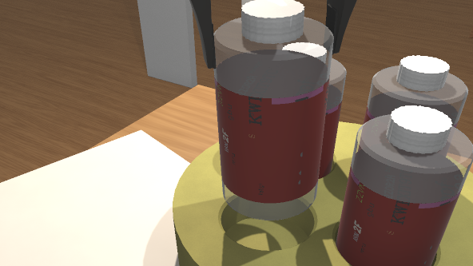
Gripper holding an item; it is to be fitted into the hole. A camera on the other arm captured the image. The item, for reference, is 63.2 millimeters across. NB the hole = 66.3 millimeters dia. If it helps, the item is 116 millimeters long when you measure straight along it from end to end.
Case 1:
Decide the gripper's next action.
It's lined up and straight, so slide it straight in.
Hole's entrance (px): (267, 216)
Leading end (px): (269, 191)
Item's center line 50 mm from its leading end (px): (270, 125)
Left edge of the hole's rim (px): (221, 214)
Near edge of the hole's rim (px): (265, 248)
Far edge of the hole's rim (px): (269, 188)
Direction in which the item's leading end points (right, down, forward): [0.03, 0.73, 0.68]
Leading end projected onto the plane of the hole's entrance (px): (268, 216)
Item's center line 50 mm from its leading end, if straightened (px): (273, 124)
